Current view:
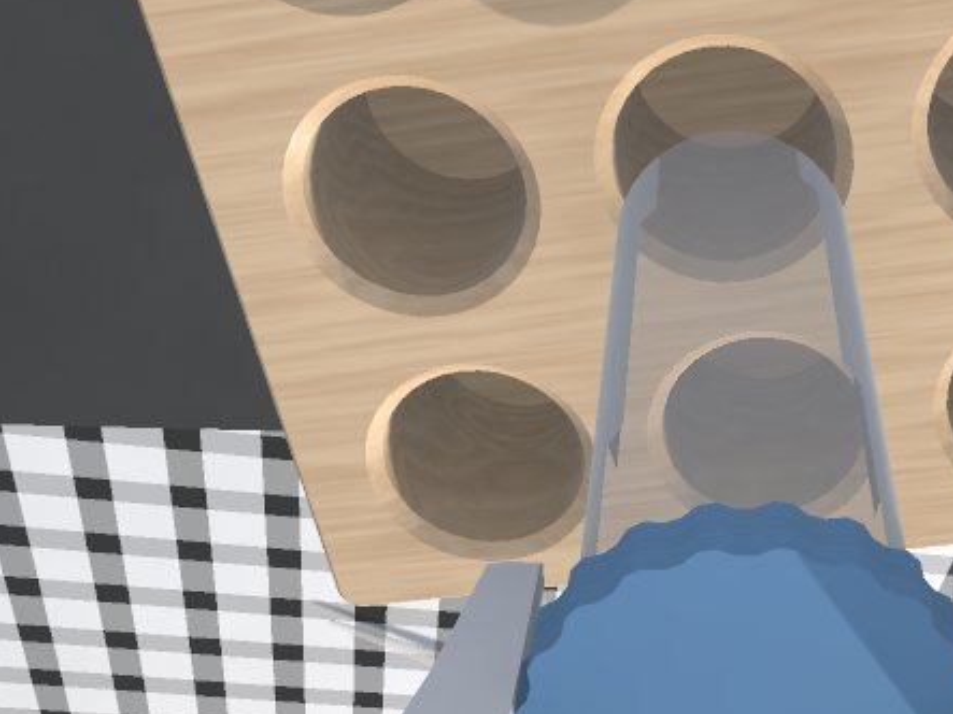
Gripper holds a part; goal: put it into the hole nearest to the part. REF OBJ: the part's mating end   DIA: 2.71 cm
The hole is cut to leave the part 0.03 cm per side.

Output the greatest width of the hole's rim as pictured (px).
227 px
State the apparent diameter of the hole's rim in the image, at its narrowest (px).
215 px
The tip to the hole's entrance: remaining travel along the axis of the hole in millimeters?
12 mm
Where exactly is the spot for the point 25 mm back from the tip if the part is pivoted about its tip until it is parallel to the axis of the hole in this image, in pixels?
(729,338)
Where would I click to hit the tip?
(732,239)
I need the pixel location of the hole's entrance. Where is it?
(723,163)
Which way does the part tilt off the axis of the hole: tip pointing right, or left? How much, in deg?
Left, 1 degree
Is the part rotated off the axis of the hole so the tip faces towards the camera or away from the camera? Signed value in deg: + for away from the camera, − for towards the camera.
1
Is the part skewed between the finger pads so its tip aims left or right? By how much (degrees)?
Left, 1 degree
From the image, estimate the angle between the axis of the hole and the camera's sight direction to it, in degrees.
22 degrees
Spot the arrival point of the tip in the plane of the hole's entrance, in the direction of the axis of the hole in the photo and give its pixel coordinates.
(733,200)
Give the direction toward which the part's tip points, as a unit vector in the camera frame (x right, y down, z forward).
[-0.03, -0.56, 0.83]
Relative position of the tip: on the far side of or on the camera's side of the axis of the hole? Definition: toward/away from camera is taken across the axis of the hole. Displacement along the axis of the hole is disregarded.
Far side
